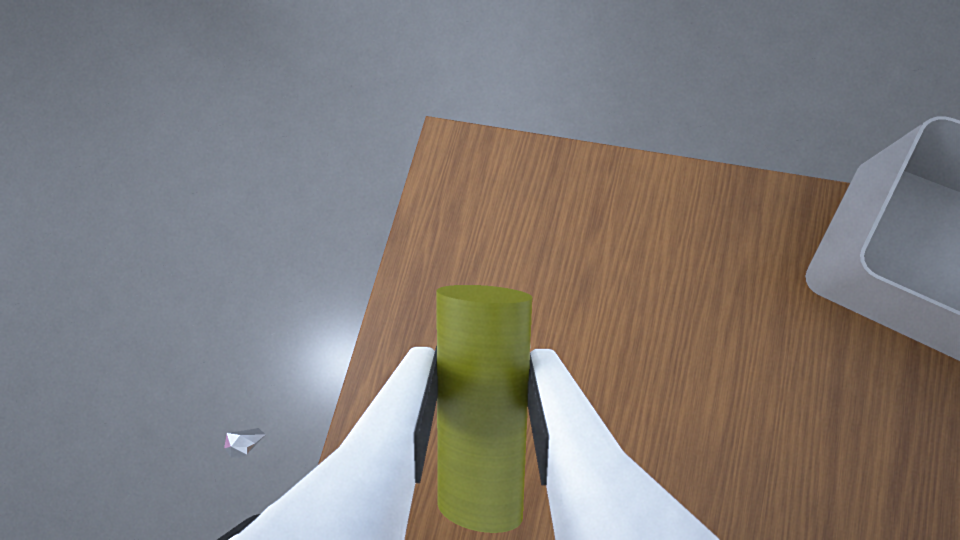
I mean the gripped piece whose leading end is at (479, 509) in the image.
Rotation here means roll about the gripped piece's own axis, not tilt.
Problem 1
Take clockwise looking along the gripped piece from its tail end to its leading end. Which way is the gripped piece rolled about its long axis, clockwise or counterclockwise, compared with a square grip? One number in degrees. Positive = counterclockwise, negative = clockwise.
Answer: -19.0
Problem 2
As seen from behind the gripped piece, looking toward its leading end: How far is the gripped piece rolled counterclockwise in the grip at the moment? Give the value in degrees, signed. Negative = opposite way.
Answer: -19.0
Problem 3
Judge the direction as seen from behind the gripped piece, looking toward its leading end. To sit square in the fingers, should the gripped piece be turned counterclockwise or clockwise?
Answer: Counterclockwise
